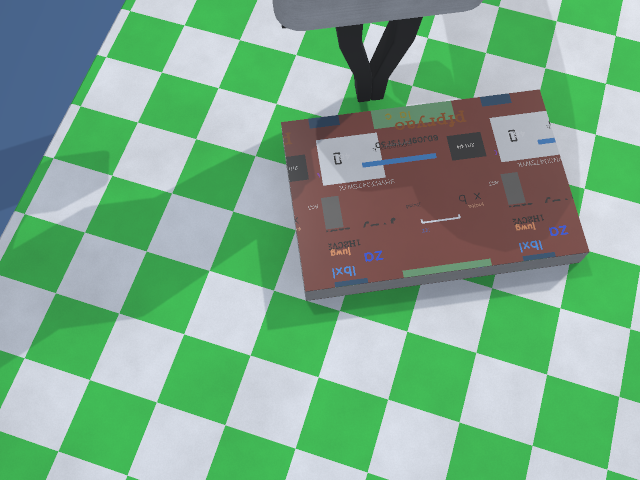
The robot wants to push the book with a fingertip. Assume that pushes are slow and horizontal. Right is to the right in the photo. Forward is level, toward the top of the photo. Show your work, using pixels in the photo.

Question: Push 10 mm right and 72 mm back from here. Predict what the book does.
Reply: Center of mass: [427, 191]
Path: [369, 91] to [385, 175]
Looking along the push, its line passes 27 mm right of the center of mass.
Pushing on the right turns it counterclockwise.
Answer: It slides, and turns counterclockwise by about 10° (seen from above).
